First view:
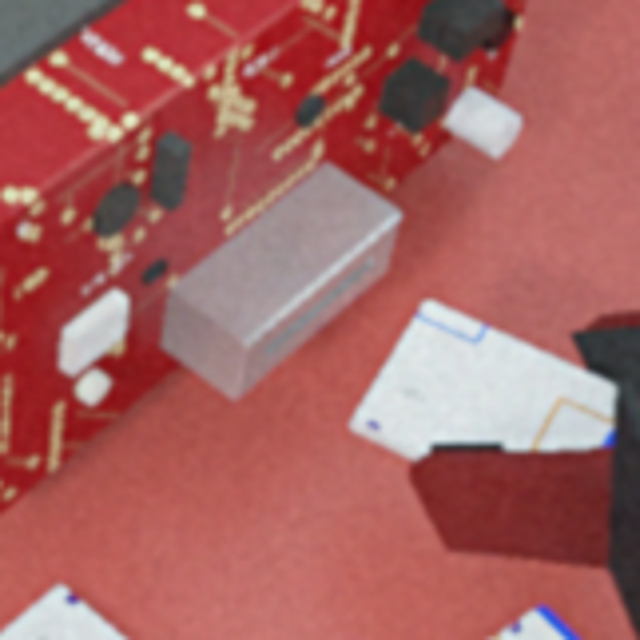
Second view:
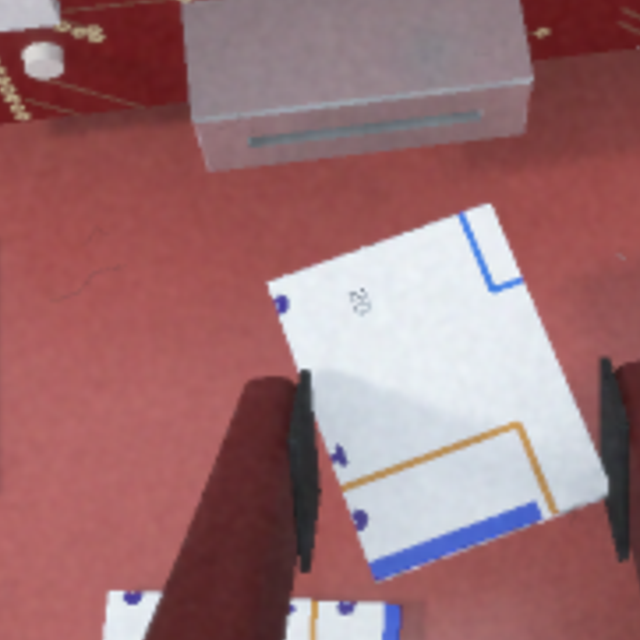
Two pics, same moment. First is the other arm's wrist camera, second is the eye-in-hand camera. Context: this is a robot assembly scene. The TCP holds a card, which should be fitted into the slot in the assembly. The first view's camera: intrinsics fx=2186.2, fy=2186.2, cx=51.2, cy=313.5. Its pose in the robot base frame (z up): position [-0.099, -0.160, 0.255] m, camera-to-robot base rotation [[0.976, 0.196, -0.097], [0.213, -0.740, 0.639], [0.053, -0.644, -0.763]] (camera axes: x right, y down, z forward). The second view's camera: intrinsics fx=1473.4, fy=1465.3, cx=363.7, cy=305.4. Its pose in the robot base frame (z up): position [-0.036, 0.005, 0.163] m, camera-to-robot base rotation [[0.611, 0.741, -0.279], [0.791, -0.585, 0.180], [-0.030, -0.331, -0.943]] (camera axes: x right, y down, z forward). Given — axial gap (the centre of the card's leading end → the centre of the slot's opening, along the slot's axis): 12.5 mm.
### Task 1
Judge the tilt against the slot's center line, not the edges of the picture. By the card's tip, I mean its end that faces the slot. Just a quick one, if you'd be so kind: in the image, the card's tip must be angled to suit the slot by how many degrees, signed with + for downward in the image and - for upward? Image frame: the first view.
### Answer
-10°
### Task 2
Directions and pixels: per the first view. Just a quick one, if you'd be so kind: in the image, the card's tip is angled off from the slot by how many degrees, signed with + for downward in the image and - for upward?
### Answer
+10°
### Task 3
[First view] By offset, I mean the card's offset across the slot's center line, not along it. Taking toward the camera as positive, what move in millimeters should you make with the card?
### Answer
1.1 mm
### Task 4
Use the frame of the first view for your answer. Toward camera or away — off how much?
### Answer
1.1 mm away from the camera.
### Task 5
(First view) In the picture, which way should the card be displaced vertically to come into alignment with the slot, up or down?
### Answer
Up
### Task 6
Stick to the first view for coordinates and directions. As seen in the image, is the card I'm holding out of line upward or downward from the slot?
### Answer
downward
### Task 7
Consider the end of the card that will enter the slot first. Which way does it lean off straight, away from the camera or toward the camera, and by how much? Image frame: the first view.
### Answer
Toward the camera, 8°
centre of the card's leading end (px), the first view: (389, 363)
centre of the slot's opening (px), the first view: (320, 306)
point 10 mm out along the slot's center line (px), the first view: (376, 346)
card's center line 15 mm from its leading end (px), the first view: (489, 410)
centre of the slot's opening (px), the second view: (365, 129)
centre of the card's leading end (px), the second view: (379, 245)
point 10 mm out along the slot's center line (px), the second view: (376, 217)
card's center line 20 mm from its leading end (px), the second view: (449, 423)
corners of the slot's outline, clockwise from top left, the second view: (247, 138), (482, 109), (481, 120), (249, 148)
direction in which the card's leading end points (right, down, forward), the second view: [-0.34, -0.89, 0.32]
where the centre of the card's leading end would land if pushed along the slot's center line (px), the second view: (364, 135)
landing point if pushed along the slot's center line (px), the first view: (318, 313)
